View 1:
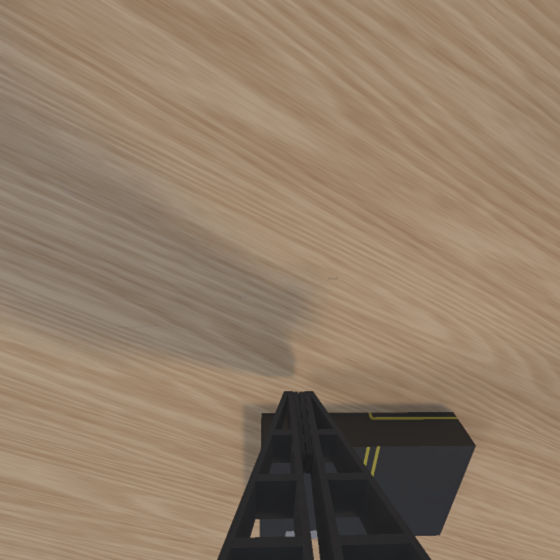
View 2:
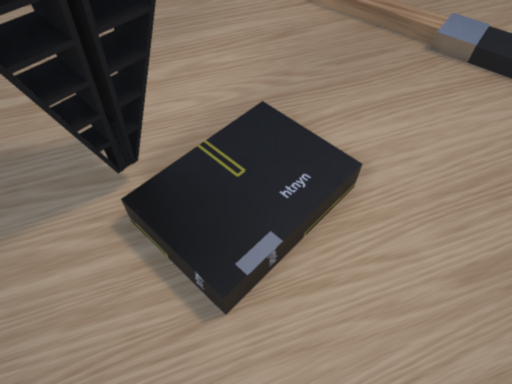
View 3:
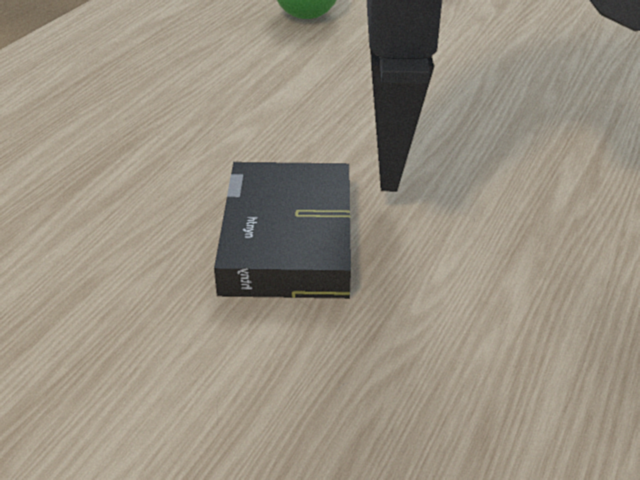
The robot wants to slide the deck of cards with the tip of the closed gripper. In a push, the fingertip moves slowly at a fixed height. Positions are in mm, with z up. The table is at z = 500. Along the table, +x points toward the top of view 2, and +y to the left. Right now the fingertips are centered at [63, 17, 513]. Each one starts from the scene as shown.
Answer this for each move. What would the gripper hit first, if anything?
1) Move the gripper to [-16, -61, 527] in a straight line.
The deck of cards
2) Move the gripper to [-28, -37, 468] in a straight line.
The deck of cards
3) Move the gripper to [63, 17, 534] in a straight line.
Nothing
